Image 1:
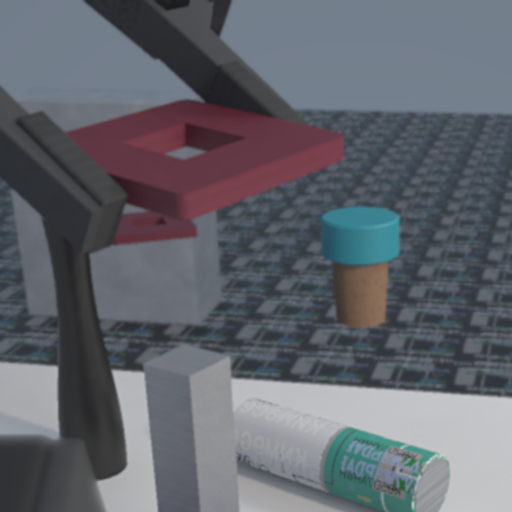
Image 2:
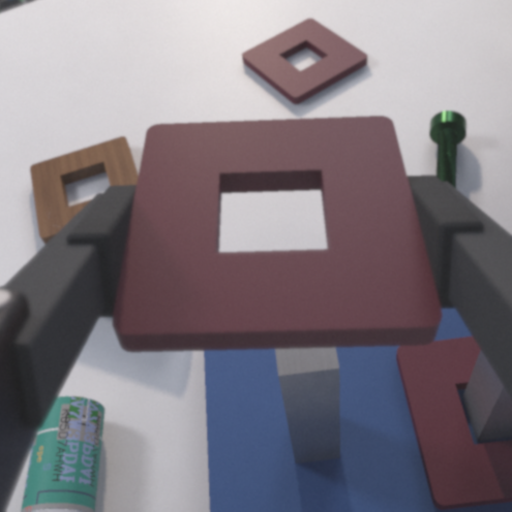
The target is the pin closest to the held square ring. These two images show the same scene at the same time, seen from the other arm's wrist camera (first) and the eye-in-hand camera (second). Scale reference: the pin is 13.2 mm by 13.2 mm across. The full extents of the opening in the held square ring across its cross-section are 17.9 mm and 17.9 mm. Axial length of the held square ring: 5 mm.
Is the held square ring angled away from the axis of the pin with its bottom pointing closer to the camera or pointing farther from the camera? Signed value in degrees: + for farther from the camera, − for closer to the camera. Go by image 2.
-4
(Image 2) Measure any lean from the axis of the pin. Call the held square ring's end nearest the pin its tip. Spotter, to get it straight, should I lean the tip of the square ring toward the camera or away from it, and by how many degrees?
Away from the camera, 4°
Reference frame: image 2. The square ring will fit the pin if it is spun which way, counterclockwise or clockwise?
counterclockwise
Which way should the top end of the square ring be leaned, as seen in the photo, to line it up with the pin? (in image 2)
Left
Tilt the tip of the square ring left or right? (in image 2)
Right
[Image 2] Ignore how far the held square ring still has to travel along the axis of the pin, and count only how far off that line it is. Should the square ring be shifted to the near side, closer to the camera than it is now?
Yes
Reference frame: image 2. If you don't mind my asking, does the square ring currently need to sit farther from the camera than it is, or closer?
closer
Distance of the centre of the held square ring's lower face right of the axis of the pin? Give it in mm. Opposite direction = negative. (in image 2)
-3.4
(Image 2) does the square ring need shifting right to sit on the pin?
yes
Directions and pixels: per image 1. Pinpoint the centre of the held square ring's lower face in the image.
(186, 165)
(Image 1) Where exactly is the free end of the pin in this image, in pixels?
(186, 359)
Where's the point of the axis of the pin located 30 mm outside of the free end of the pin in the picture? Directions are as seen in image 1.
(175, 225)
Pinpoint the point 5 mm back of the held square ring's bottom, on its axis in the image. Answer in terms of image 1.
(184, 140)
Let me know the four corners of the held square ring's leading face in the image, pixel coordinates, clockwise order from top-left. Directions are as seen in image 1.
(19, 171), (187, 120), (347, 158), (185, 223)
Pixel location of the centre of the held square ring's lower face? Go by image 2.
(272, 229)
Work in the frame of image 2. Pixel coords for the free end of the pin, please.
(304, 344)
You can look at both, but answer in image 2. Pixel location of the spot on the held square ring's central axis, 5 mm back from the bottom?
(271, 209)
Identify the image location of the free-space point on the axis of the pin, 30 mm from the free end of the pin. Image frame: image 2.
(296, 269)
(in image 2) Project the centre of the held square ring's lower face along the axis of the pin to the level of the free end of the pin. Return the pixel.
(288, 341)
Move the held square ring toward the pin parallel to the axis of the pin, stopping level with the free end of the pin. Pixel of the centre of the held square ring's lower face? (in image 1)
(200, 355)
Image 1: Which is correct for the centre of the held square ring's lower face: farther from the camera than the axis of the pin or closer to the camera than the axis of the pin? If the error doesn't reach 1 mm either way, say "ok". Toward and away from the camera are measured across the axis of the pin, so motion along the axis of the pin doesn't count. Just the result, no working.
Farther
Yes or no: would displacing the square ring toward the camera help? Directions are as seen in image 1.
Yes
